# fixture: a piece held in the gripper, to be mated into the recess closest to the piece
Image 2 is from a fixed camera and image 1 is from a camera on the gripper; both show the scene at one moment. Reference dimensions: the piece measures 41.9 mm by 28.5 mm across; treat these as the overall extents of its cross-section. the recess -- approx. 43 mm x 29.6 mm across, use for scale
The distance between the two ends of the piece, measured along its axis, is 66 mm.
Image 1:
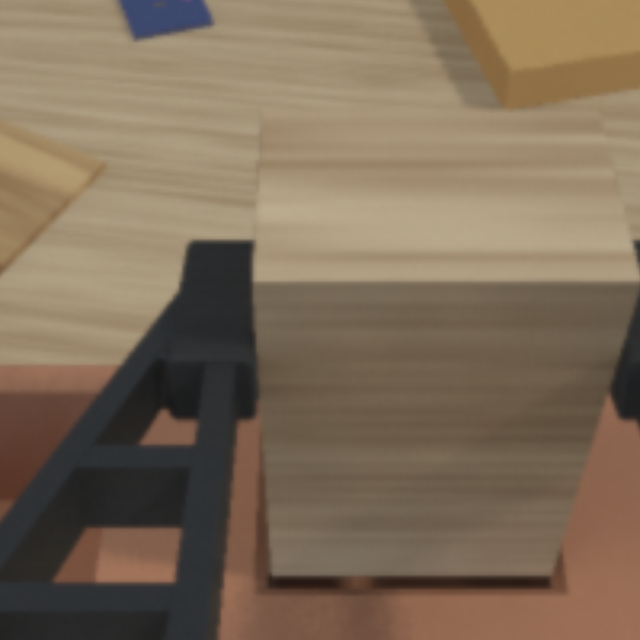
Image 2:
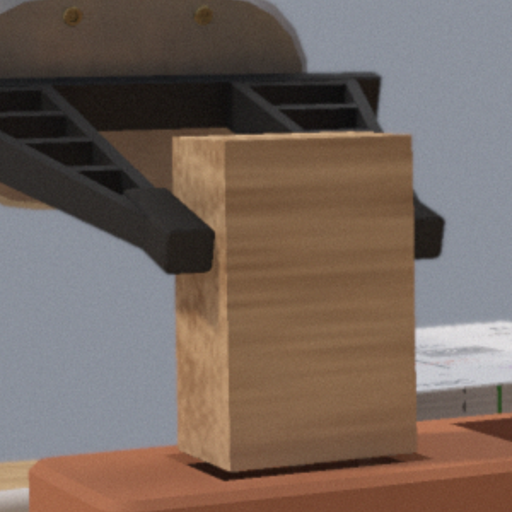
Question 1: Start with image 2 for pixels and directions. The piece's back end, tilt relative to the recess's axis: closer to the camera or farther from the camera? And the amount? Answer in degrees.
0°
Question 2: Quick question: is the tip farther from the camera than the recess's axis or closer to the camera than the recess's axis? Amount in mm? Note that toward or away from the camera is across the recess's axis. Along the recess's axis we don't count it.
0.0 mm
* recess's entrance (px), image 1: (405, 497)
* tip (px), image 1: (406, 494)
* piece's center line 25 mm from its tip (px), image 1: (416, 400)
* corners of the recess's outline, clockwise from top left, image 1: (272, 420), (529, 420), (553, 582), (267, 582)
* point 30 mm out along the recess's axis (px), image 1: (417, 382)
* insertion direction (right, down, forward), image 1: [0.00, 0.67, 0.75]
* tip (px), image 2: (296, 451)
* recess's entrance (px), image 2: (297, 457)
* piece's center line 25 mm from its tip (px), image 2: (294, 332)
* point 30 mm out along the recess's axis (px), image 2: (294, 313)
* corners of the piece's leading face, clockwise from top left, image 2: (177, 450), (356, 433), (417, 453), (230, 472)
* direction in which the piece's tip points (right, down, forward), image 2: [0.02, 1.00, 0.03]
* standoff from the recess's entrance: 1.1 mm
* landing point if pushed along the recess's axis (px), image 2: (296, 457)
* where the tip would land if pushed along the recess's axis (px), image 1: (406, 497)
